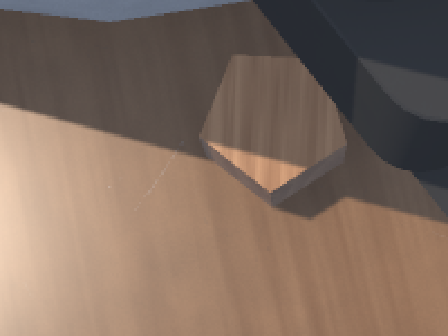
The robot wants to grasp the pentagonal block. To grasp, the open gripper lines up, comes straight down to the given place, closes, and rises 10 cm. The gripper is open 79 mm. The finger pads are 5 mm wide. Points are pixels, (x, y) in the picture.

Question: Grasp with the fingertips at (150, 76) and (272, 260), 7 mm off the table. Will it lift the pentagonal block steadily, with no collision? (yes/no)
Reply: no
